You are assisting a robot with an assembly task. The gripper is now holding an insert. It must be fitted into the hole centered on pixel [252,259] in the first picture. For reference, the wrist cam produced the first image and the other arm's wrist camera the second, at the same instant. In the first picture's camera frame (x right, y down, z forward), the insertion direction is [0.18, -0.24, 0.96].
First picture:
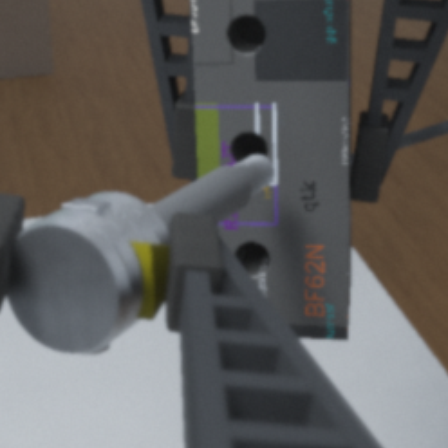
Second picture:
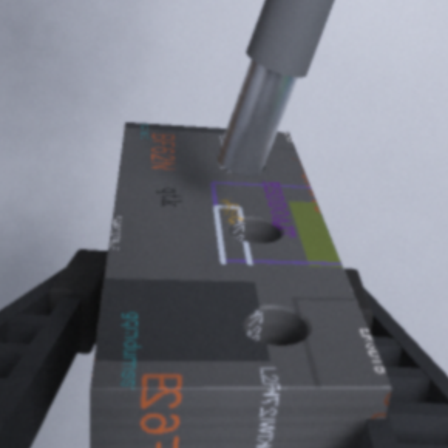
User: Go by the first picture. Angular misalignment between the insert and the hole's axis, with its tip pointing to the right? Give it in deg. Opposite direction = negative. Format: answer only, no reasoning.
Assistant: 13

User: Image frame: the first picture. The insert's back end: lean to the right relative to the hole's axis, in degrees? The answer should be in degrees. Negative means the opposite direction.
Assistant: -13

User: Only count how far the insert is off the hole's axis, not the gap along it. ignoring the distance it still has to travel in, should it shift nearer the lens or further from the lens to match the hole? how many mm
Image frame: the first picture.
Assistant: further from the lens, 22.5 mm

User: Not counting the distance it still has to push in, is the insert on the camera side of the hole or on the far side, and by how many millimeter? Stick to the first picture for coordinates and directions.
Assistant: On the camera side, 22.5 mm.
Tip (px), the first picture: (259, 171)
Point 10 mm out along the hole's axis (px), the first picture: (246, 276)
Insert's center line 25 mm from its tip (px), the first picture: (211, 199)
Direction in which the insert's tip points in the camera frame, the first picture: [0.40, -0.18, 0.90]
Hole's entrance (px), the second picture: (241, 164)
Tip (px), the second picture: (238, 165)
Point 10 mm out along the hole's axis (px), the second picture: (246, 111)
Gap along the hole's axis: 9.5 mm
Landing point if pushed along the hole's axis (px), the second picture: (233, 222)
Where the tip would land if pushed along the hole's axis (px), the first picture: (264, 159)

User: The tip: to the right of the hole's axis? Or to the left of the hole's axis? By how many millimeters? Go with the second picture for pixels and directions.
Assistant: Left, 0.3 mm
